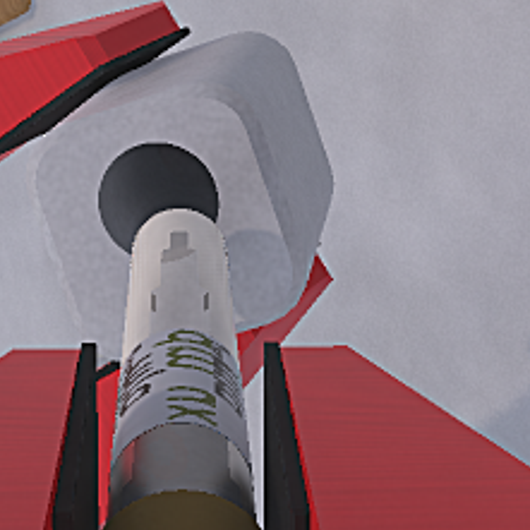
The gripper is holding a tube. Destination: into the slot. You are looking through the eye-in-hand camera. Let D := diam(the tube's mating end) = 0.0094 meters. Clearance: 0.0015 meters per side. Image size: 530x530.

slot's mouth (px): (158, 202)
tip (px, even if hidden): (179, 252)
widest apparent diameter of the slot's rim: 123 px
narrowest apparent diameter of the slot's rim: 117 px
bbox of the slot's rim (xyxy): [98, 142, 218, 262]
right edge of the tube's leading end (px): (222, 252)
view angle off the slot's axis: 16°
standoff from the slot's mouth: 5 mm
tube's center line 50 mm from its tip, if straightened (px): (69, 433)
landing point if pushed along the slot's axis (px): (186, 240)
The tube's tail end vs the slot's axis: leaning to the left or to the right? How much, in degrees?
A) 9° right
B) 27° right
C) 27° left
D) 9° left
A
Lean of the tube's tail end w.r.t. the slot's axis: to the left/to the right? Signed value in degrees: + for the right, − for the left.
9
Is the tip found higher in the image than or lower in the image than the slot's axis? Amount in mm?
lower, 4 mm
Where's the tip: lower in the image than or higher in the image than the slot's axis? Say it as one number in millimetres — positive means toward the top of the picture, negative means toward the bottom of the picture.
-4
